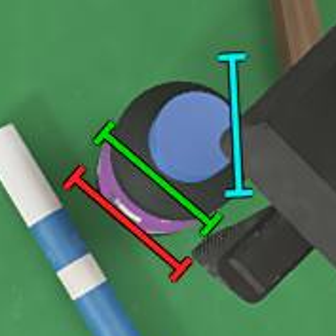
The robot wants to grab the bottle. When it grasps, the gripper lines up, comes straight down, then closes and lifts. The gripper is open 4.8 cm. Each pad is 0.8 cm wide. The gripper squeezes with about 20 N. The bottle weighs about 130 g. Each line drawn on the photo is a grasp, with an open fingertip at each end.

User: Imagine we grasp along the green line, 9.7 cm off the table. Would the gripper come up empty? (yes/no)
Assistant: yes
